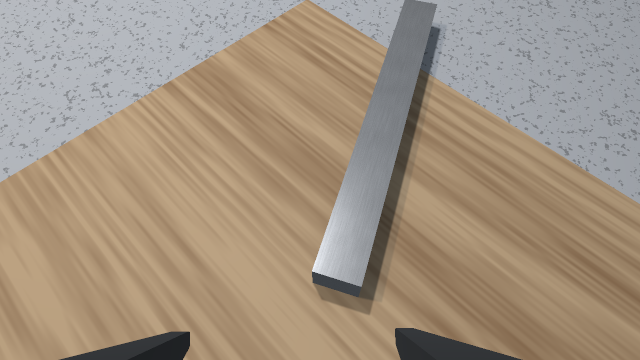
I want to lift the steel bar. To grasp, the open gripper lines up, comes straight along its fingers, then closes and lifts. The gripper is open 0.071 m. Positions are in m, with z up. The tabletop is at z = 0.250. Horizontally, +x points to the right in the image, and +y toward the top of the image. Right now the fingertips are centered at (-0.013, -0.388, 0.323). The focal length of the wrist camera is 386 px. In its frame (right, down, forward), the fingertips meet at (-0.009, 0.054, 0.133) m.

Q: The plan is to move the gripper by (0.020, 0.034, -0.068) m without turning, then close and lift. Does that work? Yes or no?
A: No

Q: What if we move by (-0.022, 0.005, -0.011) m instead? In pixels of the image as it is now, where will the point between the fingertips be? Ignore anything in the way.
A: (238, 329)

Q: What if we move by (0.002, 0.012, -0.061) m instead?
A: (306, 332)

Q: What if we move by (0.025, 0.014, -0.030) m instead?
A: (355, 314)

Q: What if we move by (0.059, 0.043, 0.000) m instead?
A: (442, 222)
